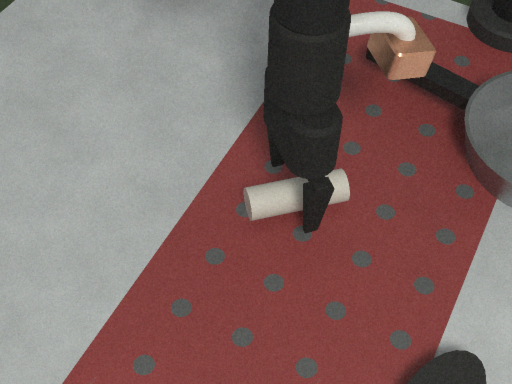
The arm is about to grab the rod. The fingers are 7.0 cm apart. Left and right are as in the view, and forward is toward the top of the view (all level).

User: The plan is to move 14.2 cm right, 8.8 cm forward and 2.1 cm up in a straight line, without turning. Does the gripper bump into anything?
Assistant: Yes
